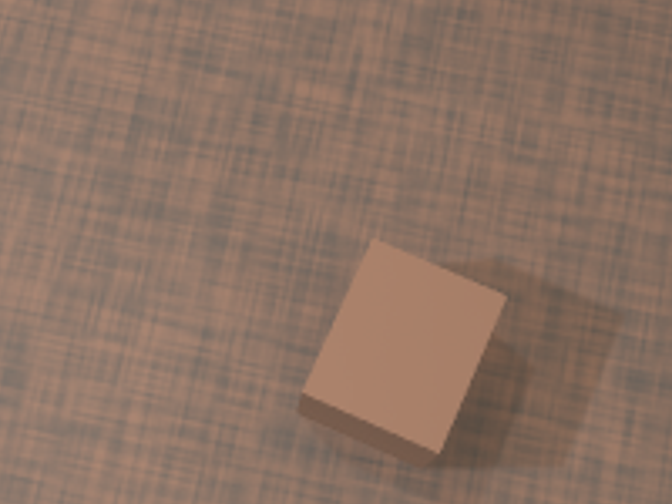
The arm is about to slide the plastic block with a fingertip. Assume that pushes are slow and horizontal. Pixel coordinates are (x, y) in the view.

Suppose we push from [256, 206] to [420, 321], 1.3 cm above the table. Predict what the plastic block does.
It slides, and turns clockwise by about 40° (seen from above).
